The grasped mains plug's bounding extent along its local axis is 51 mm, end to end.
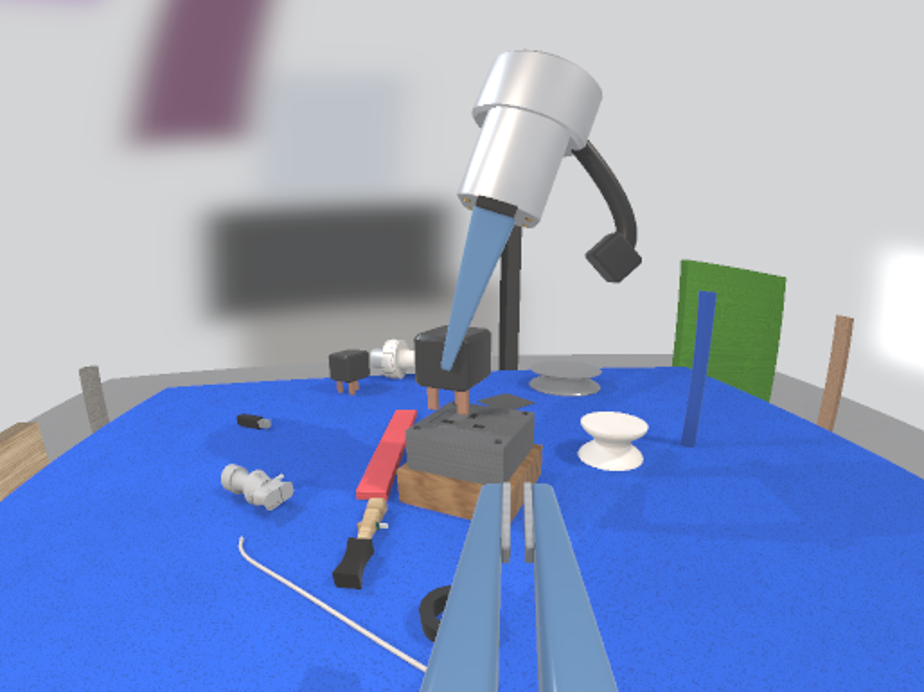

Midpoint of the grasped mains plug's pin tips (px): (454, 406)
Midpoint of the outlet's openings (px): (469, 419)
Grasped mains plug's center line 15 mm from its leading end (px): (454, 385)
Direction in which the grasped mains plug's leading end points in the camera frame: [-0.03, 0.94, 0.34]
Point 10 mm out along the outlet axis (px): (469, 405)
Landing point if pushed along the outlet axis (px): (455, 417)
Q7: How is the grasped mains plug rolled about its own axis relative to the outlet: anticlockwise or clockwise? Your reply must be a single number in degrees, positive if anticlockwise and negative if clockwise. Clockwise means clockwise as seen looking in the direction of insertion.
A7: -1
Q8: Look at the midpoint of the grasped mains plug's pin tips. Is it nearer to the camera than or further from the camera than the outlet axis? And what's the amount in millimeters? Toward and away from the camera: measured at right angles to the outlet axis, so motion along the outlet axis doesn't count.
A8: Hard to tell from this view: probably between 4.0 mm nearer and 10.0 mm further. A closer look or another angle would help.
